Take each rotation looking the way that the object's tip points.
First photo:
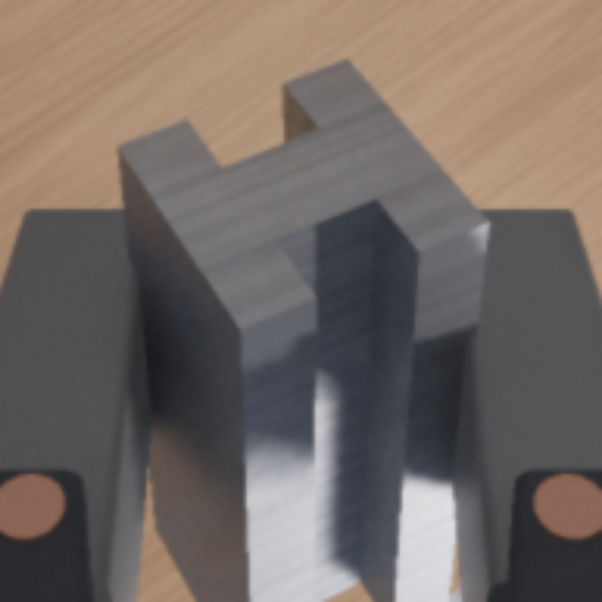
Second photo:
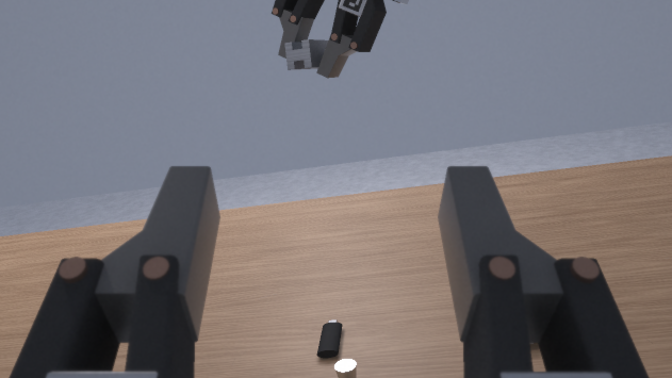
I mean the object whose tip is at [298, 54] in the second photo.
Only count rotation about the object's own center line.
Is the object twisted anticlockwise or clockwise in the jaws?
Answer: clockwise

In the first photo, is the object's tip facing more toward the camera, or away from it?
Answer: toward

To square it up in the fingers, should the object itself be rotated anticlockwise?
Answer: yes
